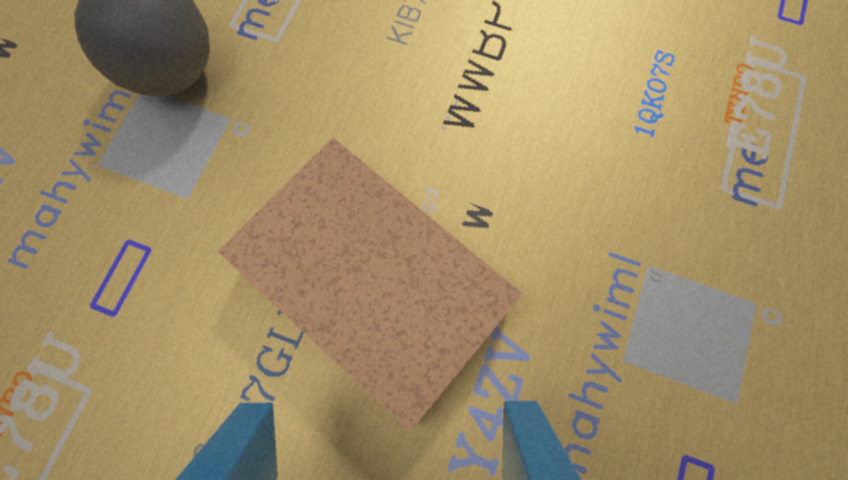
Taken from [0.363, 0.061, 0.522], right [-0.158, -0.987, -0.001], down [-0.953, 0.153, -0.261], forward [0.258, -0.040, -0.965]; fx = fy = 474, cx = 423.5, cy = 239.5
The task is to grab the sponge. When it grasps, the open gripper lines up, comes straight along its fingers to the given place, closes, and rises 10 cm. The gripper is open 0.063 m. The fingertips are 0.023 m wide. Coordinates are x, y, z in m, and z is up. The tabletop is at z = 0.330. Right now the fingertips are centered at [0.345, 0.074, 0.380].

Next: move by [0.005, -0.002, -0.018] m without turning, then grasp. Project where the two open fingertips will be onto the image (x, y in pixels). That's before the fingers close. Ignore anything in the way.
[299, 414] and [497, 413]

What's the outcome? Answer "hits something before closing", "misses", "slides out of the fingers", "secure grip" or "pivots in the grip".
misses
